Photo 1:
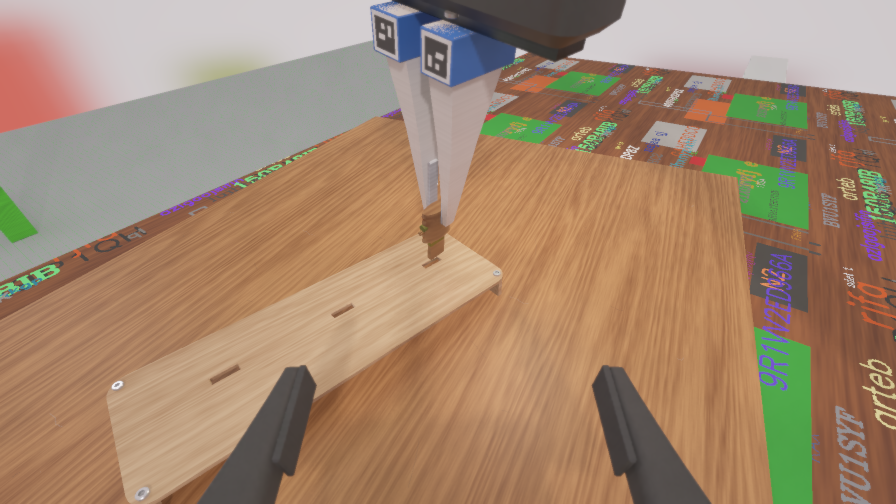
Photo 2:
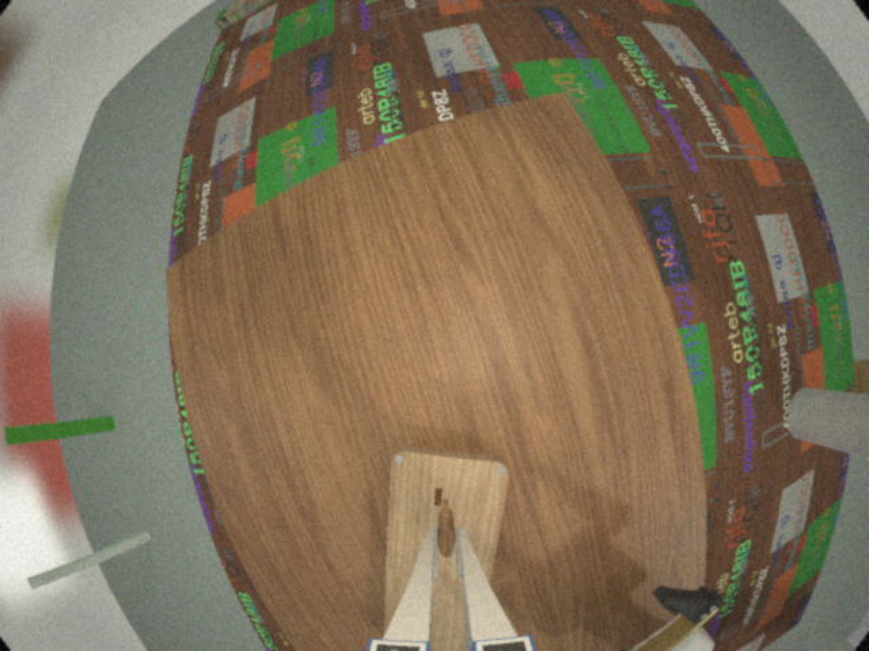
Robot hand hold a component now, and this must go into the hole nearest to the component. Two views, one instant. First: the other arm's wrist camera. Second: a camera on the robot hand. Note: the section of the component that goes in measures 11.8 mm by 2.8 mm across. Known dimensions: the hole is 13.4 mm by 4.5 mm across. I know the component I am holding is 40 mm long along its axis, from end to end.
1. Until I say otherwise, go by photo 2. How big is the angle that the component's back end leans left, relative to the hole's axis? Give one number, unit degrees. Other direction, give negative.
-9
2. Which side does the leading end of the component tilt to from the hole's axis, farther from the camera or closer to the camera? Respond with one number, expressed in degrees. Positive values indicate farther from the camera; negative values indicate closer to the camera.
-1
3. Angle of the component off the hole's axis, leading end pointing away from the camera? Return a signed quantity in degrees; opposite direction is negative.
-1
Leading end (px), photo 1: [435, 254]
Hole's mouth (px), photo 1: [431, 262]
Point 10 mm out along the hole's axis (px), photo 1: [430, 250]
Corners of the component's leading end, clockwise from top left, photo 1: [428, 258], [440, 249], [443, 251], [431, 260]
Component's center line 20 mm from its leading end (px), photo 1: [436, 232]
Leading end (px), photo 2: [445, 506]
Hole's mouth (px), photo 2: [438, 497]
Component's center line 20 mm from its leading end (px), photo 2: [445, 523]
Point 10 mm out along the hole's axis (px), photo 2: [435, 503]
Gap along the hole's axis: 10.4 mm
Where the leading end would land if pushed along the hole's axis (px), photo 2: [447, 499]
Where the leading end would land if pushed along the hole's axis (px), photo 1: [436, 267]
